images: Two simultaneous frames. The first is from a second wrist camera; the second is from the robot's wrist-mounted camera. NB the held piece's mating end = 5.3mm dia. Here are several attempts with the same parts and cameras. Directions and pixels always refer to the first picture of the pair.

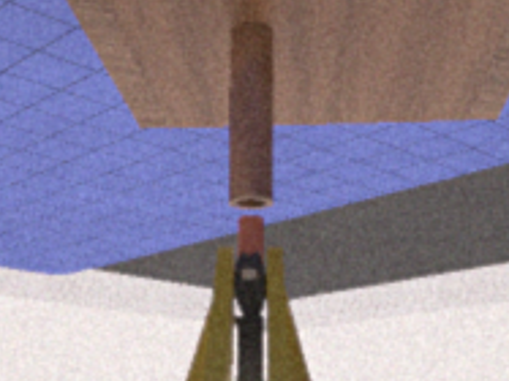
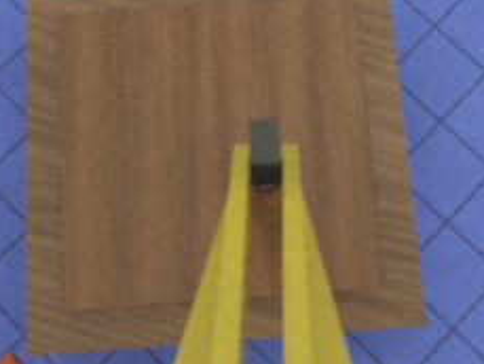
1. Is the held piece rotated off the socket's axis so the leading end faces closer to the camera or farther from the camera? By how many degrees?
0.0°
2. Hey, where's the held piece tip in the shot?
[251, 218]

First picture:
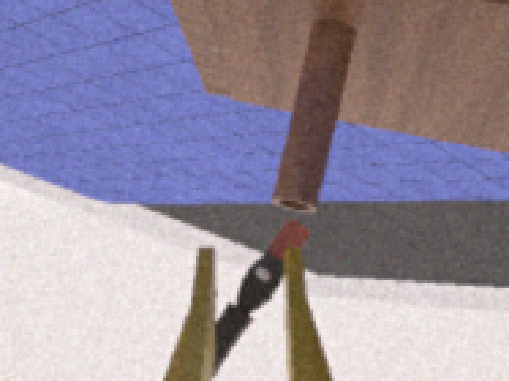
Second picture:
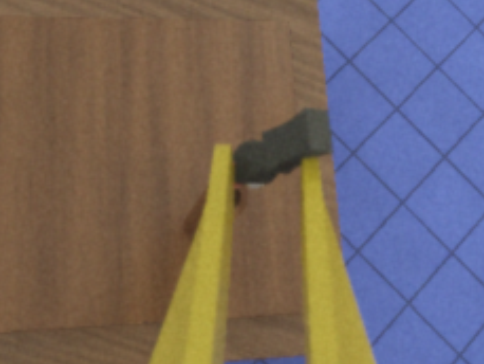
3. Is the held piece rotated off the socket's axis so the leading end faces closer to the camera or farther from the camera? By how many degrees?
5.4° closer
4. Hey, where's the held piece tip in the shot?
[299, 225]

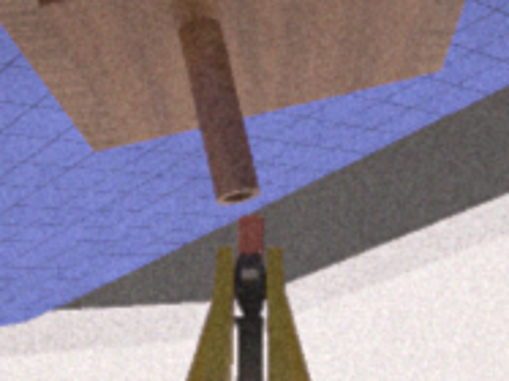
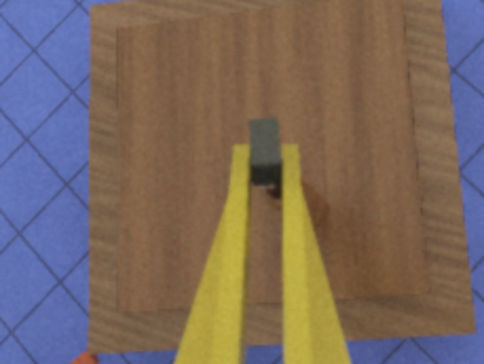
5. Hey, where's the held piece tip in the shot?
[251, 218]

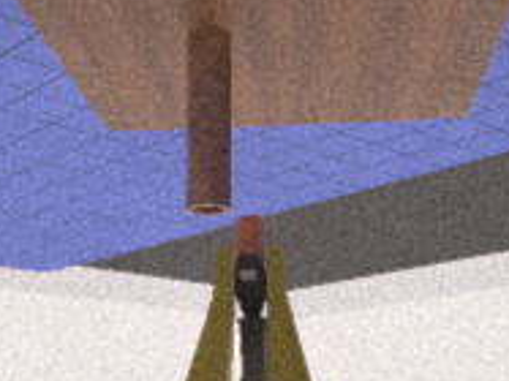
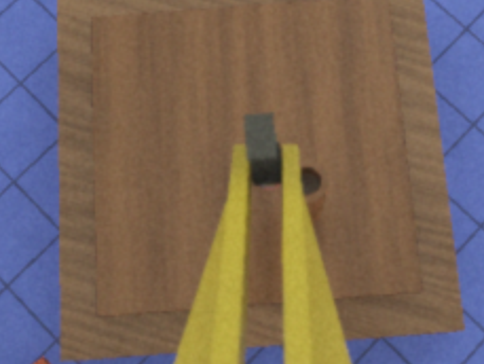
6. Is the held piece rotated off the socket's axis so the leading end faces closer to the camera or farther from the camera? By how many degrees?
1.4° closer
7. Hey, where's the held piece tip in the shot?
[248, 217]

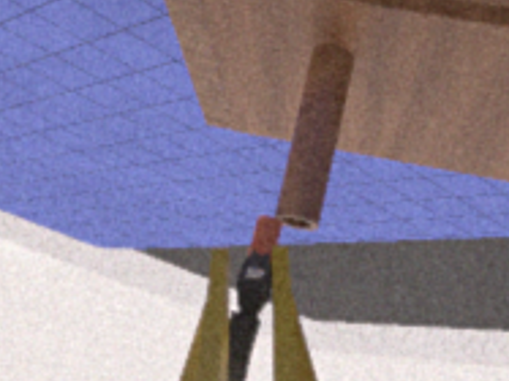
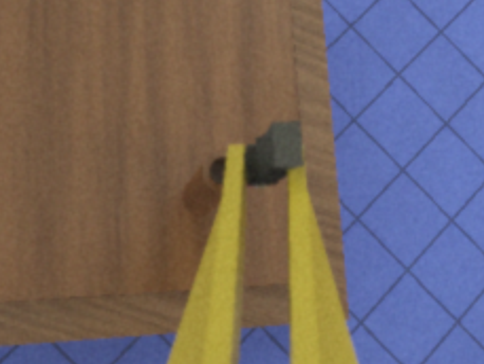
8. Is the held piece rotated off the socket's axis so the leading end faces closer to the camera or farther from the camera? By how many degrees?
0.3° farther
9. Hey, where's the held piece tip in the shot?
[270, 219]
